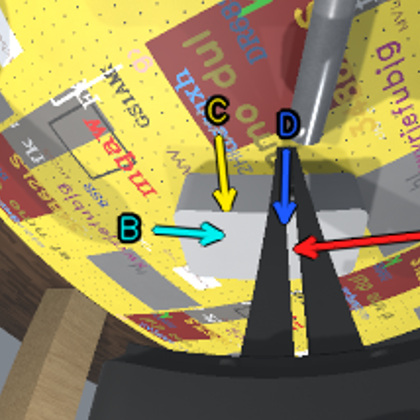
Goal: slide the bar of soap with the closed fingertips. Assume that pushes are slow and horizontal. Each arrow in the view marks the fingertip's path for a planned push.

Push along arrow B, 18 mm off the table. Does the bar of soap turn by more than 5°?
No
